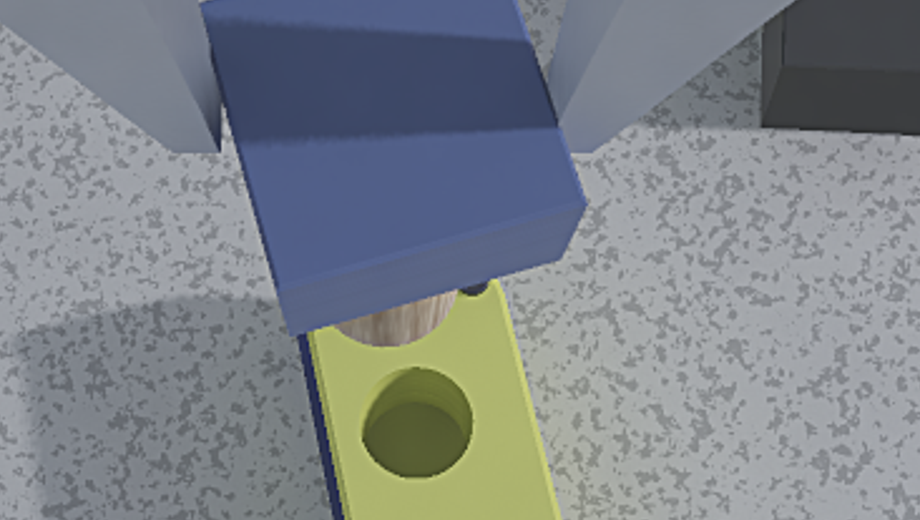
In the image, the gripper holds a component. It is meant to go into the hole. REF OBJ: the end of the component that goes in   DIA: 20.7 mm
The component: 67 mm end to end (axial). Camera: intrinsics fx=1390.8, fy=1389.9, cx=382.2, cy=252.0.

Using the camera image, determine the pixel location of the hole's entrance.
[416, 422]
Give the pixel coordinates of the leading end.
[385, 275]
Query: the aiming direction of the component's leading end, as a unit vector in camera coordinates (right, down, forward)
[0.00, 0.26, 0.96]
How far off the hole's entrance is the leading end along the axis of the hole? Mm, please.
Can't tell exactly from nearly end-on: roughly 43 to 69 mm. A look from the side would help.
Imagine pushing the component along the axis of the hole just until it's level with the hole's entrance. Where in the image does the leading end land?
[391, 388]
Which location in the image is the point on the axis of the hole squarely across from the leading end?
[418, 318]
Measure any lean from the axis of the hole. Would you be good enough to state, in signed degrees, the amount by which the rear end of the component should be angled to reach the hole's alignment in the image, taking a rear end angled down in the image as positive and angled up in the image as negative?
-5°
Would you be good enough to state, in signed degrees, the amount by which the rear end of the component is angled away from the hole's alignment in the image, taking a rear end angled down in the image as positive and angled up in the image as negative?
+5°
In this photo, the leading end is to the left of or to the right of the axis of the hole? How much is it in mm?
Left, 4.5 mm
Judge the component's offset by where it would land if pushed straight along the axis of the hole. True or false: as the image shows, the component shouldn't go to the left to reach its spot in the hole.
True
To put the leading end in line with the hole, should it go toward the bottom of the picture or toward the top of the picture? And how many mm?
Down, 6.4 mm
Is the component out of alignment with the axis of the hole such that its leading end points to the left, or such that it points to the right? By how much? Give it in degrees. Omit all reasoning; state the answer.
Left, 1°
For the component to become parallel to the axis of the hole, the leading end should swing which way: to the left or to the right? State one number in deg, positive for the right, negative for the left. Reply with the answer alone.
1
